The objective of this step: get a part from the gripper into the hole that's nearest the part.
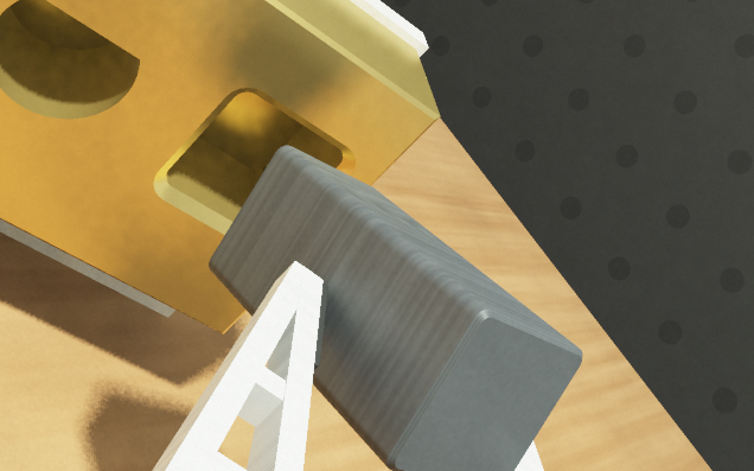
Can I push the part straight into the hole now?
No. Swing the part's back end 23.9° to the left and 5.5° away from the viewer, pivoting on its leading end. Shift the part 5 mm to the left and 6 mm away from the viewer. Then push it straight in.

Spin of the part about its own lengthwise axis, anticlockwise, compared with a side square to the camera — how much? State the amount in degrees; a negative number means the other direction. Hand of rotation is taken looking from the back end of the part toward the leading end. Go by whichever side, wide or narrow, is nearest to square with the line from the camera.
14.6

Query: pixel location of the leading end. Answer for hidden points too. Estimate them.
[294, 226]

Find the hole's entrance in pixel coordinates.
[255, 173]

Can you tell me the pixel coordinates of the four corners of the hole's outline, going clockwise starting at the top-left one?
[244, 92], [350, 161], [266, 247], [159, 186]

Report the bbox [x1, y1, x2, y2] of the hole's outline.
[159, 92, 350, 247]

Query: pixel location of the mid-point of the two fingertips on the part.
[406, 357]

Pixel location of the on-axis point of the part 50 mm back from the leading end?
[490, 408]

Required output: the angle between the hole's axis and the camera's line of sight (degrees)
35.3°

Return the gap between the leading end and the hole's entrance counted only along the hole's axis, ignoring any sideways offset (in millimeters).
23 mm

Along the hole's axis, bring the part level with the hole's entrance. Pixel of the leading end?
[282, 143]
